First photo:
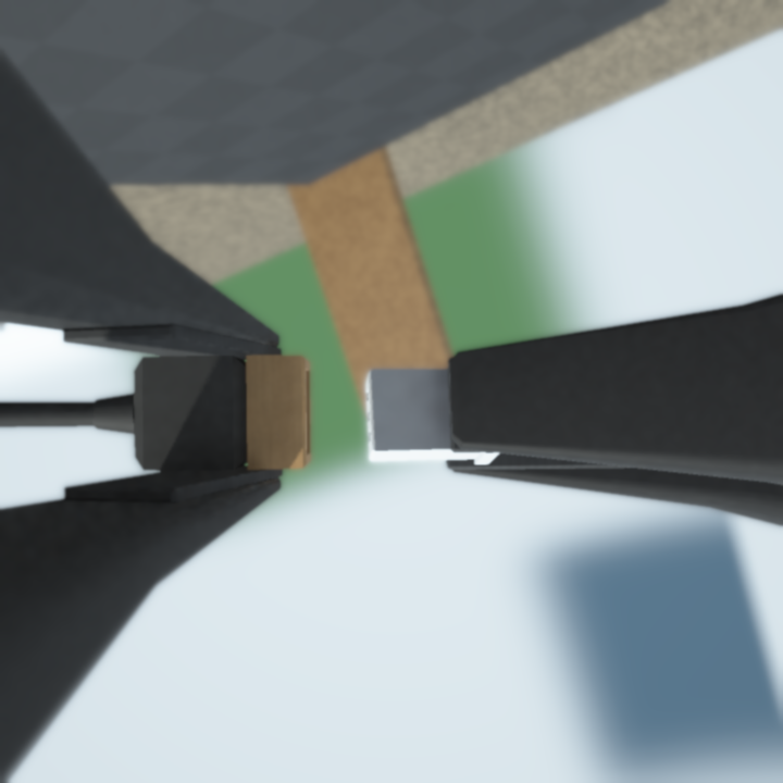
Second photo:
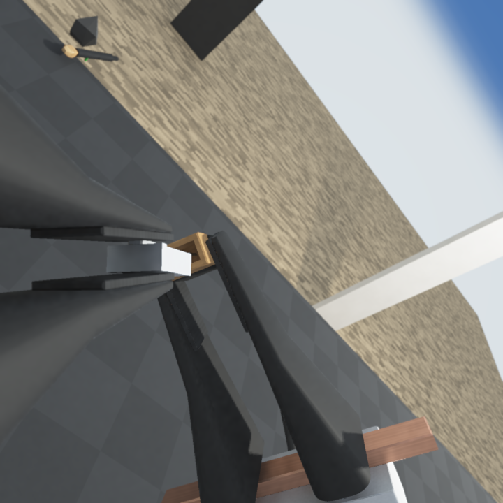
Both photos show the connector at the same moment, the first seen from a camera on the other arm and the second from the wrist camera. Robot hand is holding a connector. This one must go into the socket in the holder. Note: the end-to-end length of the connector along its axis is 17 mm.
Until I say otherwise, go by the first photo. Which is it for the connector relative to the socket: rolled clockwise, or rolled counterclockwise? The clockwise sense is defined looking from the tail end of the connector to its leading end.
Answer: Clockwise
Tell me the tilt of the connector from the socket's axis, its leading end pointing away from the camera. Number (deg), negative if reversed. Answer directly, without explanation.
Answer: -6
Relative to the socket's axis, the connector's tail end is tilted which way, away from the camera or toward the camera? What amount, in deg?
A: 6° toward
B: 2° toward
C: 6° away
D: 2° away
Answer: C
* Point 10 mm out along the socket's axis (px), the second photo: (162, 257)
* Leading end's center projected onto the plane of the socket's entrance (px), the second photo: (182, 265)
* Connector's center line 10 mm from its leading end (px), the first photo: (438, 414)
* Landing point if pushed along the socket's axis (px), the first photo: (306, 416)
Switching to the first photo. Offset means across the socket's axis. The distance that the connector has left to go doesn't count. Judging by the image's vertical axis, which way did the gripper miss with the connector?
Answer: Down
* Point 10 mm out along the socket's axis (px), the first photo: (377, 411)
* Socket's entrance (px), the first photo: (308, 411)
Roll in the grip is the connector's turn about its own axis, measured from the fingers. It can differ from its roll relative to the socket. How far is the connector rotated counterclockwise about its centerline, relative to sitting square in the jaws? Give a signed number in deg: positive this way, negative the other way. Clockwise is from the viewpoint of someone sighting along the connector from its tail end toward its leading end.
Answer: +1
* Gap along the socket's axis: 9 mm
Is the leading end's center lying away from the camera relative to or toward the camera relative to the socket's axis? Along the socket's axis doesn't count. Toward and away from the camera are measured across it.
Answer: Toward
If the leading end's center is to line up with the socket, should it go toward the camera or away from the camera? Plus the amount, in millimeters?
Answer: Away, 3 mm
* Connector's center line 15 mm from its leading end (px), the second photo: (139, 259)
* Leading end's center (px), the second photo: (169, 265)
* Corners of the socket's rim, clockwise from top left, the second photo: (155, 256), (193, 240), (200, 259), (161, 275)
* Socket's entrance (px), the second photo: (177, 257)
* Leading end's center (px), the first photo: (368, 415)
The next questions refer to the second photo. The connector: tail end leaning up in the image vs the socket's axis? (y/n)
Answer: Yes
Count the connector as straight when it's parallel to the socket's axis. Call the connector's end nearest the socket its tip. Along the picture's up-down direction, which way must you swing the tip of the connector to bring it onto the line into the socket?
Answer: Upward
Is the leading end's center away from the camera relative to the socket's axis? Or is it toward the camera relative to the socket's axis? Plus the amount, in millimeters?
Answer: Toward, 2 mm
